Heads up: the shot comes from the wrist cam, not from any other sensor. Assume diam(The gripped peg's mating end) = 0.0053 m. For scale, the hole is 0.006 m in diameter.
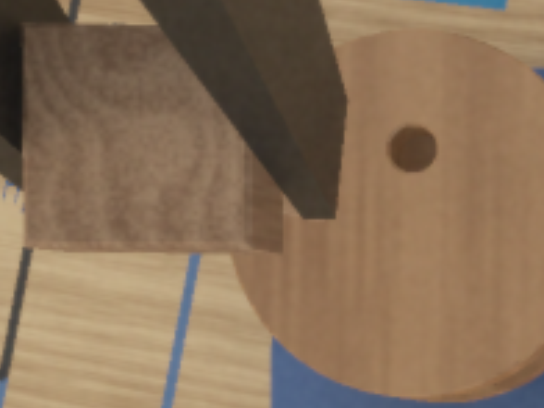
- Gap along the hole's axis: 10.5 mm
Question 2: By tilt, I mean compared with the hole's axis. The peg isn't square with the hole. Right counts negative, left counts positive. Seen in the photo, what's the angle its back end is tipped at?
-3°
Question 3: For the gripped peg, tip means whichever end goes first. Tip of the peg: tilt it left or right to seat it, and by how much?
Right by 3°
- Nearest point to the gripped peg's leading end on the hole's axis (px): (392, 129)
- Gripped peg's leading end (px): (316, 198)
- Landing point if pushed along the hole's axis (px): (341, 214)
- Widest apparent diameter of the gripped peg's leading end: 46 px
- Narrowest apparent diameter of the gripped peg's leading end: 45 px
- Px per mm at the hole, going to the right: 8.0
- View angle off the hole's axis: 17°
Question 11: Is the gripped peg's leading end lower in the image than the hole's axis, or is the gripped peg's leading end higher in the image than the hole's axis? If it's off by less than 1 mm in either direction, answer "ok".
Lower
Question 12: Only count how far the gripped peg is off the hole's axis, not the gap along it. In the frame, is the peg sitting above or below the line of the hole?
Below
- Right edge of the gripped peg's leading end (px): (339, 199)
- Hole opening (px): (412, 148)
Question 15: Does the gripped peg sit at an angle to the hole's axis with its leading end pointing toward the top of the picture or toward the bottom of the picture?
Up
